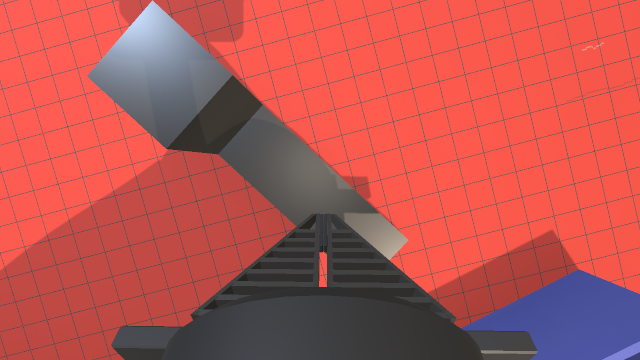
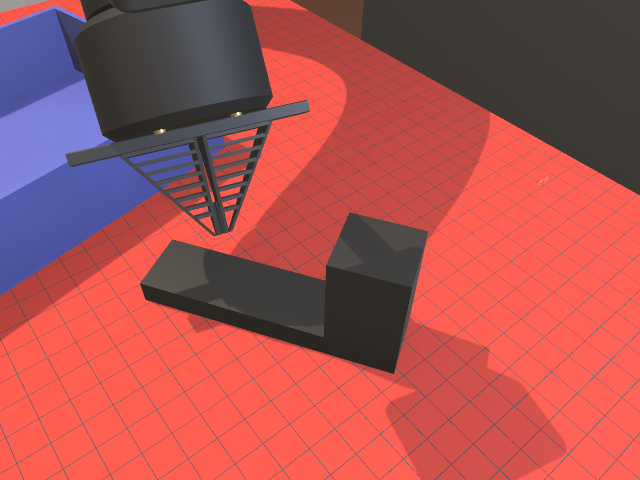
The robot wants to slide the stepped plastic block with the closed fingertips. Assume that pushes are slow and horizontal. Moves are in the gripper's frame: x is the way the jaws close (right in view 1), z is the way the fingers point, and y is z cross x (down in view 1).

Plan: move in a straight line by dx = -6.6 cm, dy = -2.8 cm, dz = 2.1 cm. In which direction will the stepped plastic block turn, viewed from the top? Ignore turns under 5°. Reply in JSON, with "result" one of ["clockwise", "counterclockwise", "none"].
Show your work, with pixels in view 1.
The push goes from [323, 217] to [161, 129].
In view 1, it goes mostly left.
The center of mass is at [245, 137]. Projected to the push's height, it's at [229, 131].
The push's line passes below the center of mass.
Pushing left, below the center of mass, turns it clockwise.
Answer: {"result": "clockwise"}

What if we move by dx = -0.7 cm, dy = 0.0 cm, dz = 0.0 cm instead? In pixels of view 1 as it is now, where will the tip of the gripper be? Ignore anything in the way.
[305, 216]

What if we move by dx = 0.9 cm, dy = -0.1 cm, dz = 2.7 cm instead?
[343, 175]
